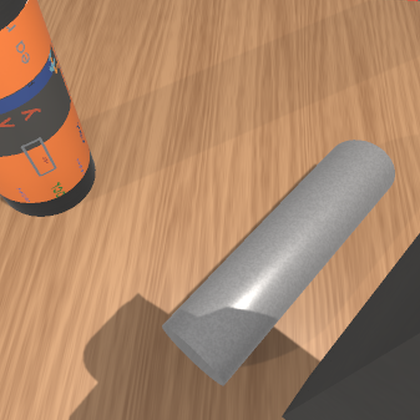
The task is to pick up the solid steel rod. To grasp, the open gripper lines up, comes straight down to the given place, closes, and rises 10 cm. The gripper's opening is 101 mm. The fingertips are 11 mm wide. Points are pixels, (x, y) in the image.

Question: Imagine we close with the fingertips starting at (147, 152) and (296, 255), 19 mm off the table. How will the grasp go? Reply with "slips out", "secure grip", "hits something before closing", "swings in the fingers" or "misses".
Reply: hits something before closing
